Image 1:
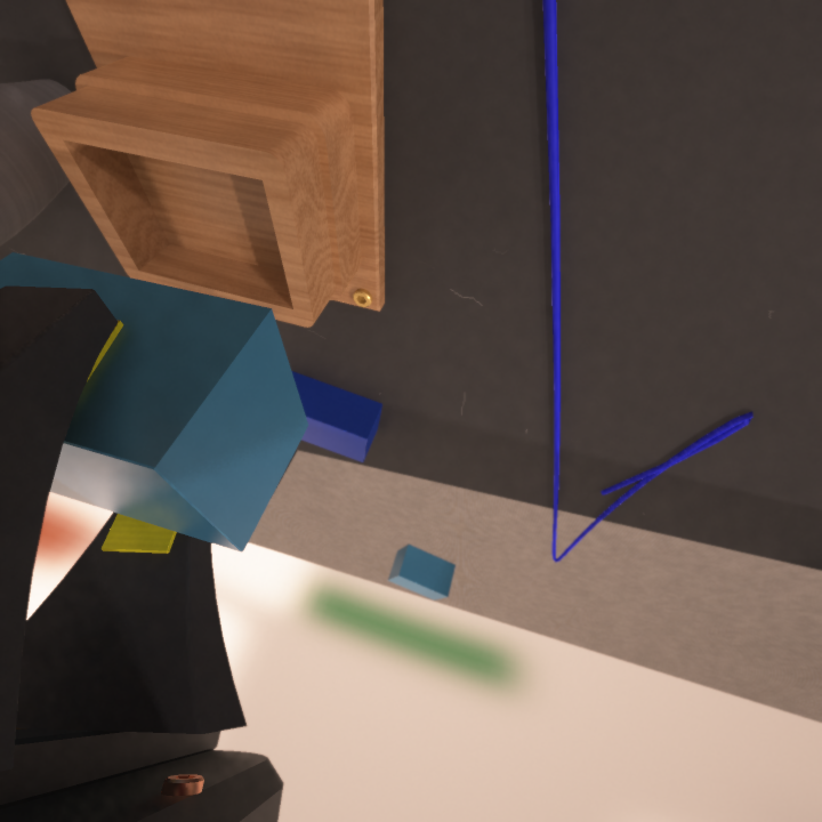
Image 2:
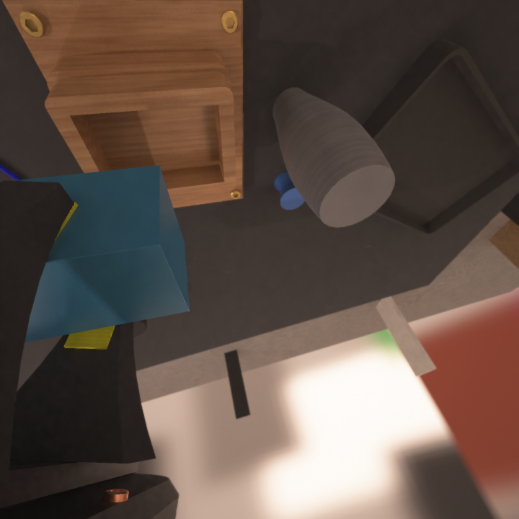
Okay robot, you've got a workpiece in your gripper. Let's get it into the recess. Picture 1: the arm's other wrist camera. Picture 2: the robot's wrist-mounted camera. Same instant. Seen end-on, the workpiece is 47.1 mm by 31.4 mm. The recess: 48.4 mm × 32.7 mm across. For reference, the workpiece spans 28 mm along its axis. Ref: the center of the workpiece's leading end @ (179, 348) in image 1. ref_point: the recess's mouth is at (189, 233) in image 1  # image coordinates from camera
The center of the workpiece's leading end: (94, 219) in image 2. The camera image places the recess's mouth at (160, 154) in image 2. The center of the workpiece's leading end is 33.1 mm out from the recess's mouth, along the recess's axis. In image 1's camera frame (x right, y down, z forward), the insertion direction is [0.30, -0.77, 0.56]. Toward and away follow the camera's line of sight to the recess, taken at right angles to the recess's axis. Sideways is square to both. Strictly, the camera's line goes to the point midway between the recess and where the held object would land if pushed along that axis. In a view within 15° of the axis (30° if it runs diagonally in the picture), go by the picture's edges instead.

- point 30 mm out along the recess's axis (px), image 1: (98, 310)
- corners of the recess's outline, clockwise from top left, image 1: (62, 139), (262, 180), (293, 309), (138, 270)
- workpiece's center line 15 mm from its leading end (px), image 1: (127, 409)
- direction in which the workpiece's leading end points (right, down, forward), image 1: [0.27, -0.78, 0.56]
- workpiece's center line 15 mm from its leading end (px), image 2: (85, 259)
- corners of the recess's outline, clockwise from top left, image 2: (69, 115), (218, 104), (224, 182), (112, 196)
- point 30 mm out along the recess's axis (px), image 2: (164, 205)
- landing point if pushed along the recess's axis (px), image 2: (103, 158)
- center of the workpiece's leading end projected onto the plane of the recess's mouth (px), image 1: (266, 254)

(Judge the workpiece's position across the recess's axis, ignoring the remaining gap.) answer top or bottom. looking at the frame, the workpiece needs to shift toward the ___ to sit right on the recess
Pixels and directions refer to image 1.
top

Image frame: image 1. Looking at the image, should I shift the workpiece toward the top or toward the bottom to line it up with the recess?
Shift it toward the top of the image.

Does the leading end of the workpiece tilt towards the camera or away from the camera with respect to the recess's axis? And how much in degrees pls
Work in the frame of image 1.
1° away

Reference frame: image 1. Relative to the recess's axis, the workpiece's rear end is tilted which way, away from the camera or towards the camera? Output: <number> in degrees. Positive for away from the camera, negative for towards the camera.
-1

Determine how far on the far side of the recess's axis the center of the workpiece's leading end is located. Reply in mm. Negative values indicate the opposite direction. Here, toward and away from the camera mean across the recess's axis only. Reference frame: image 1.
-15

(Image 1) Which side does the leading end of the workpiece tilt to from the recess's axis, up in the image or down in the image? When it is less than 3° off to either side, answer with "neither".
neither
